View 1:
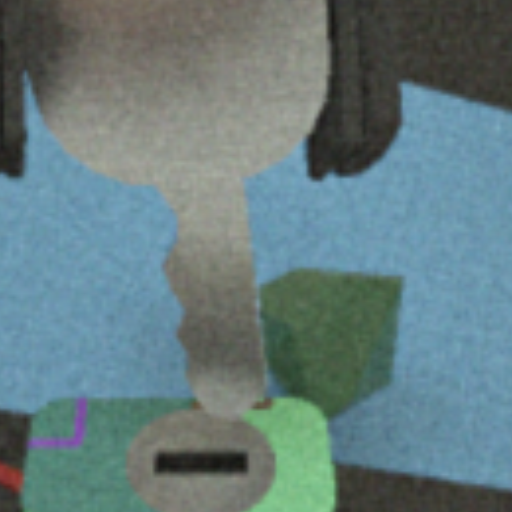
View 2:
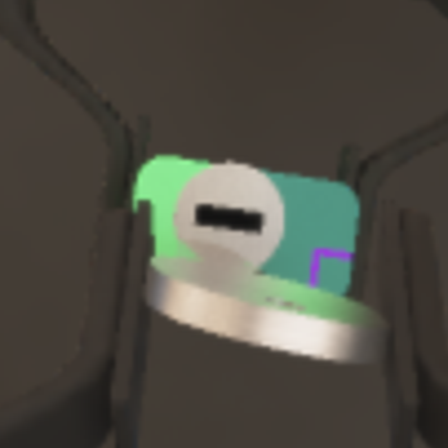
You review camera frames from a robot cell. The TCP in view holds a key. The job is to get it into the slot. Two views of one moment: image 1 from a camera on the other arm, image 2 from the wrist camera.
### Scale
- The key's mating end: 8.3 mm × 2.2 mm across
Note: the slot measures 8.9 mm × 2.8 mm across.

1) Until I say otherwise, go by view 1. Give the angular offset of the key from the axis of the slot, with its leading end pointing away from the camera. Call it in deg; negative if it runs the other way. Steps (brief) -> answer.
Leading end at [226, 412]
30 mm back along its center line: [186, 125]
If it were straight, that would be at [238, 143]
The difference has a component of 21.7 px further from the camera
At about 6.6 px/mm, that's 21.7 / 6.6 = 3.3 mm
Its tail end leans asin(3.3 / 30) = 6° that way, so its leading end points nearer to the camera
Answer: -6
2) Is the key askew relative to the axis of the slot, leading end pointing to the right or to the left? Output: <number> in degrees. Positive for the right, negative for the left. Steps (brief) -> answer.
Leading end at [226, 412]
30 mm back along its center line: [186, 125]
If it were straight, that would be at [238, 143]
The difference has a component of 53.2 px to the left
At about 12.6 px/mm, that's 53.2 / 12.6 = 4.2 mm
Its tail end leans asin(4.2 / 30) = 8° that way, so its leading end points to the right
Answer: 8
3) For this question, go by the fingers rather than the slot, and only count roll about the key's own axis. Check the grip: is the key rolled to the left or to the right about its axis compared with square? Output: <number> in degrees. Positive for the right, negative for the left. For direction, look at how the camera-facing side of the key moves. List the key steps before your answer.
Across its leading end, its midline runs from [213, 412] to [239, 411]
Square in the fingers, that would run from [214, 414] to [239, 409]
So it's rolled about 14° to the left
Answer: -14
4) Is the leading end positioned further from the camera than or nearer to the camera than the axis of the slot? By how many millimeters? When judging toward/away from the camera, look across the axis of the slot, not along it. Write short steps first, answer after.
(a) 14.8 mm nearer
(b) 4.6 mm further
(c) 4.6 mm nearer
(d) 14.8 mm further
Leading end at [226, 412], slot at [201, 463]
Gap along the axis ≈ 2.3 mm
Pushed straight in, it lands at [225, 428]
Its miss has a component of 35.1 px further from the camera
Scale that way ≈ 7.68 px/mm
Offset = 35.1 / 7.68 = 4.6 mm
Answer: b
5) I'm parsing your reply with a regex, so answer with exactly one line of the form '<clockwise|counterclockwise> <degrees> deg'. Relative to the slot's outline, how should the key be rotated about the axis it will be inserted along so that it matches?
counterclockwise 5 deg
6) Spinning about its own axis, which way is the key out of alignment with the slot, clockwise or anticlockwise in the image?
It's out clockwise.
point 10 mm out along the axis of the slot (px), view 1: [203, 387]
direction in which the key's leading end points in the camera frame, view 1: [0.13, 0.81, 0.57]
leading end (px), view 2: [205, 250]
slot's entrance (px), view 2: [229, 218]
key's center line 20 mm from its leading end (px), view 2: [233, 277]
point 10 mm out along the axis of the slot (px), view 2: [234, 217]
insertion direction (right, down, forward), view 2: [-0.12, 0.19, 0.98]
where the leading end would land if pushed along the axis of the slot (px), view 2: [204, 250]
